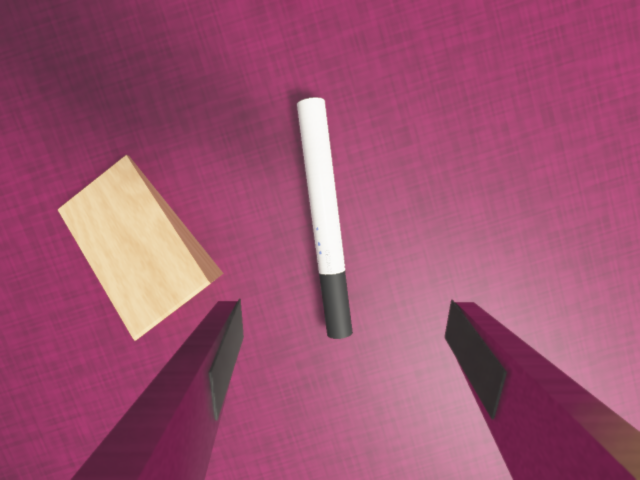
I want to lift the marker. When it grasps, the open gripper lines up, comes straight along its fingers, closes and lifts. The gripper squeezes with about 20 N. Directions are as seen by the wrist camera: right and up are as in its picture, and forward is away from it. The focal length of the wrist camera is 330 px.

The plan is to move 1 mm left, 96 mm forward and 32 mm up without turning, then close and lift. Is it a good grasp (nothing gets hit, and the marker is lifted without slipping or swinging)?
Yes.
